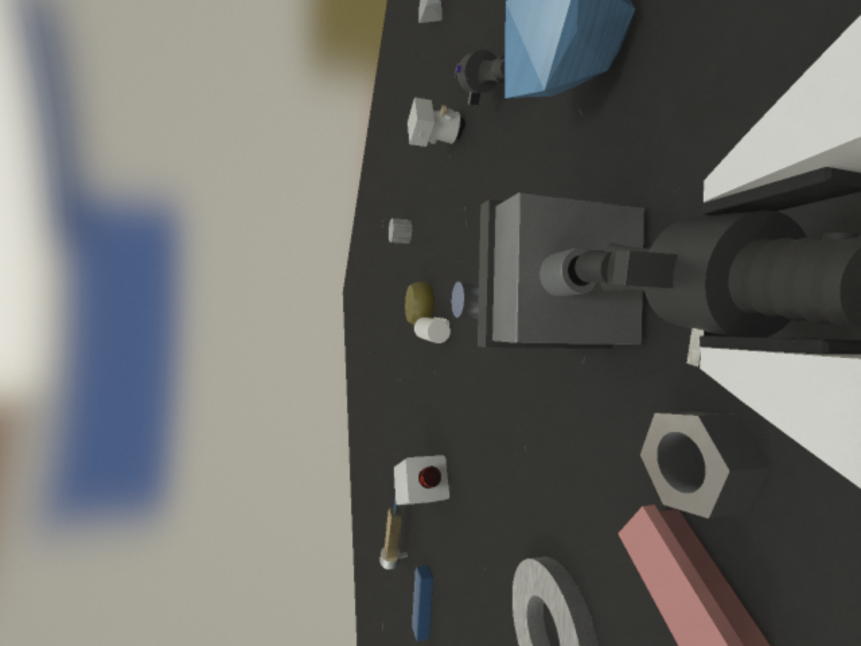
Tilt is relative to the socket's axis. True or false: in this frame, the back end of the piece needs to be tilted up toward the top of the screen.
True
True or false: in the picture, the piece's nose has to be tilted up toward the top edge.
False
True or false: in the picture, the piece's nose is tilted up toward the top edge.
True
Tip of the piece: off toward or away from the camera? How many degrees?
Away, 6.1°
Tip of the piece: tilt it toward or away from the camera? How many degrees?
Toward, 6.1°
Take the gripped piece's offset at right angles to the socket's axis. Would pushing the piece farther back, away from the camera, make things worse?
No
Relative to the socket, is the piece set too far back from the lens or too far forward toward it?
Too far forward toward the lens, 4 mm.
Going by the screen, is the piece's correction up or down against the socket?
The correction is down on the screen.
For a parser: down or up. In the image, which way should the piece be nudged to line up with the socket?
down
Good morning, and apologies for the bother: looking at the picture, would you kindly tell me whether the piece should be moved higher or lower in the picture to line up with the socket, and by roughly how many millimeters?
Lower, by 1 mm
